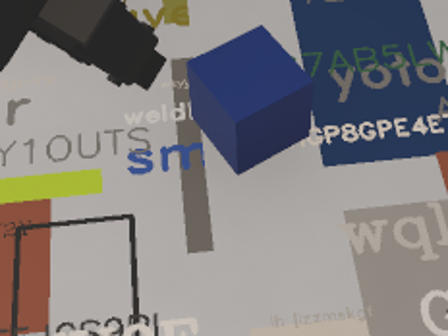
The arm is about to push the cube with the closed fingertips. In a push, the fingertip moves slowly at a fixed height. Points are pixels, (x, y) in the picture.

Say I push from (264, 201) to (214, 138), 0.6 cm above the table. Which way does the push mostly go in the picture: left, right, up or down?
up

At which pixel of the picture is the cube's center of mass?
(249, 99)

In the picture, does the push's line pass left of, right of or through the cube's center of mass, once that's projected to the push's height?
Left of it

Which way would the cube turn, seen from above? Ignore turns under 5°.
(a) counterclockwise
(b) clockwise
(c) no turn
b
